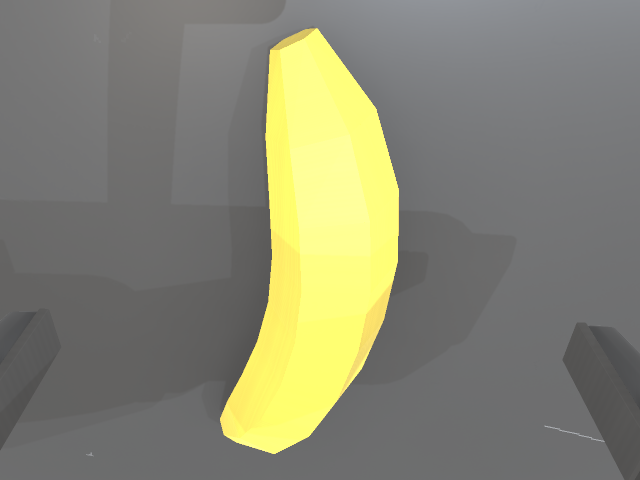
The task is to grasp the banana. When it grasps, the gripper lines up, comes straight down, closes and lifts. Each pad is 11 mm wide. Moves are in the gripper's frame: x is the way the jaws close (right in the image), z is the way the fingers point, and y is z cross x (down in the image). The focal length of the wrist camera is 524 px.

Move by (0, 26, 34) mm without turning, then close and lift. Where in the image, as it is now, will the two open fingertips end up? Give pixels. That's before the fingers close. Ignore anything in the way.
(128, 315) and (497, 325)

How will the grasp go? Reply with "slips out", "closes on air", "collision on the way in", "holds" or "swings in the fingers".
holds

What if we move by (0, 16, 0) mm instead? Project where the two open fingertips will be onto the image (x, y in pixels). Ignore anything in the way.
(73, 378) and (548, 390)

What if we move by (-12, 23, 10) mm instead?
(49, 370) and (481, 381)

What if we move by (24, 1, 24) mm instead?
(193, 266) and (622, 277)

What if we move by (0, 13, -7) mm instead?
(58, 395) and (562, 408)
